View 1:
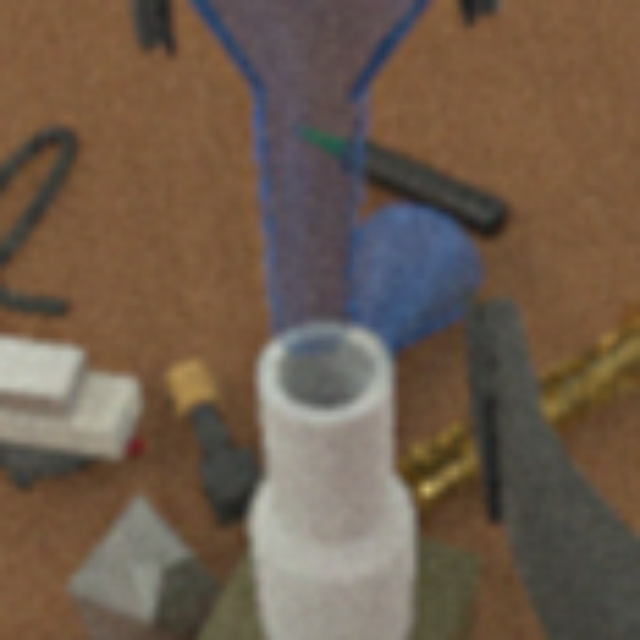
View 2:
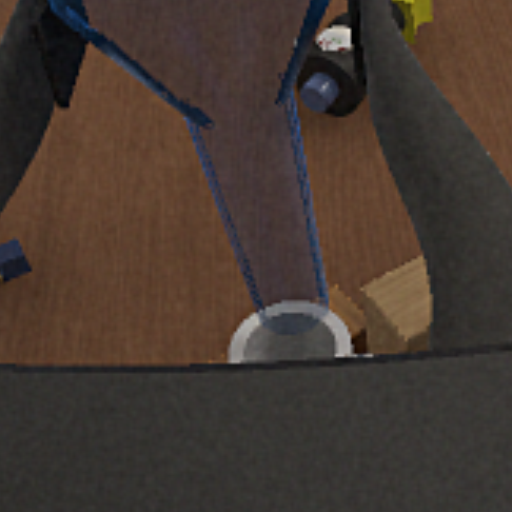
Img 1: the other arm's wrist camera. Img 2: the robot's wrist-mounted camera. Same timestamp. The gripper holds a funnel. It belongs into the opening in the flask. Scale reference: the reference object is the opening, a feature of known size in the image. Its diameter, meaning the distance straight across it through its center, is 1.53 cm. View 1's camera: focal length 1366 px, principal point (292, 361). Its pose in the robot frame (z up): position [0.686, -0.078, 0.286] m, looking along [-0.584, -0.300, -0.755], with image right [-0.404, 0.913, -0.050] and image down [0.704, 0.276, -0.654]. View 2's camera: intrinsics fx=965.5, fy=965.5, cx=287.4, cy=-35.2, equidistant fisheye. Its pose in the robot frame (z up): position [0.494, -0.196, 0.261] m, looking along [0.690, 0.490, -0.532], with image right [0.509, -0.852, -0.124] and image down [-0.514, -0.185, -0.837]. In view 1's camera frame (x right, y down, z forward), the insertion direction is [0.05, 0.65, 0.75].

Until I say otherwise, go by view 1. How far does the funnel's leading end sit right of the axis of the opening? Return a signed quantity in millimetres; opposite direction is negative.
-1.8
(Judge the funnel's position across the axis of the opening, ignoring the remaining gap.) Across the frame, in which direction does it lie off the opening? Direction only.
left
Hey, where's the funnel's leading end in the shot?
(310, 327)
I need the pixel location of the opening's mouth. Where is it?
(324, 371)
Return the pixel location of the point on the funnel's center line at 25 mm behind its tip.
(310, 198)
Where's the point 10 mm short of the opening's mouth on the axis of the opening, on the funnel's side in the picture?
(322, 326)
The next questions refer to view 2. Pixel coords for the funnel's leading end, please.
(293, 305)
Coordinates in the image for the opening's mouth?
(289, 349)
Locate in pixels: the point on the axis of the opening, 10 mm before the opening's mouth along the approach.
(282, 313)
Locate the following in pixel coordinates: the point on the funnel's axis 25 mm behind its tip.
(263, 197)
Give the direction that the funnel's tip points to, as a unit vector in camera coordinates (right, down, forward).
[0.16, 0.83, 0.53]
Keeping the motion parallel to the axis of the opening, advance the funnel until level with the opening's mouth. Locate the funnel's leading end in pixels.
(301, 345)
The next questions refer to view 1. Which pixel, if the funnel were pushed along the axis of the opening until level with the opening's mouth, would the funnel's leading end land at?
(313, 375)
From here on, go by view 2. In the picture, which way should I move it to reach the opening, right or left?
left
